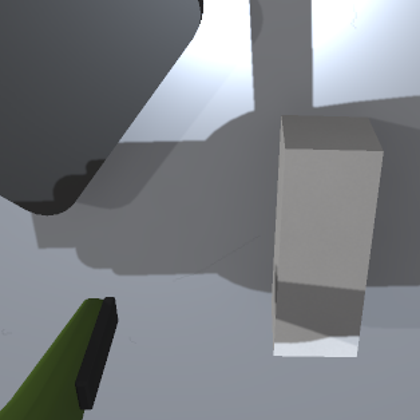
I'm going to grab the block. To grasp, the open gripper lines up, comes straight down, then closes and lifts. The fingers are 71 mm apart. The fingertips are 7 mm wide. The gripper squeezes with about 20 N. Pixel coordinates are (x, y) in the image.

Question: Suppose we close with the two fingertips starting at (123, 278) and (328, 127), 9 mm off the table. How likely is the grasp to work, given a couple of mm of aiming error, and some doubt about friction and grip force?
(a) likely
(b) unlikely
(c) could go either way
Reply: b
